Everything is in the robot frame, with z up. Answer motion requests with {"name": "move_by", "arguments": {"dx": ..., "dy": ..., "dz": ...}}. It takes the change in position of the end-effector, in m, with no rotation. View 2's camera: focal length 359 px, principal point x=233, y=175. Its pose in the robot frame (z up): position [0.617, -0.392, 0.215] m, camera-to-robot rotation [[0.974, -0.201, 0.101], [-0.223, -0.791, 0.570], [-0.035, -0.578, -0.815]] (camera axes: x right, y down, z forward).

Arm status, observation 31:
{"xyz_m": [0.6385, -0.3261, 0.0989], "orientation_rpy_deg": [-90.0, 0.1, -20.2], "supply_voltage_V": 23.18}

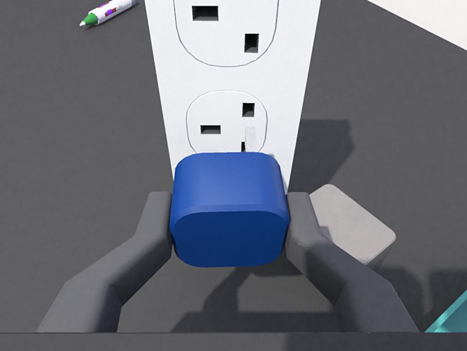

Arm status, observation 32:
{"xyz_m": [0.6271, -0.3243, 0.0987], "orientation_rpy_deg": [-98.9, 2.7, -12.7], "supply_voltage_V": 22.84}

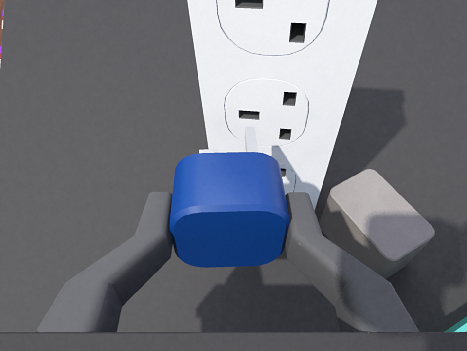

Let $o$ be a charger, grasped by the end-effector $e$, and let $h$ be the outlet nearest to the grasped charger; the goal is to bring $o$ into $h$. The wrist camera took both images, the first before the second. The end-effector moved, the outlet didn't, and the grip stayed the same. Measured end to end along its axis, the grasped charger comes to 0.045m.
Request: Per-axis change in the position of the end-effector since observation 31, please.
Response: [-0.0114, 0.0018, -0.0002]

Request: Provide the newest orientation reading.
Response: [-98.9, 2.7, -12.7]
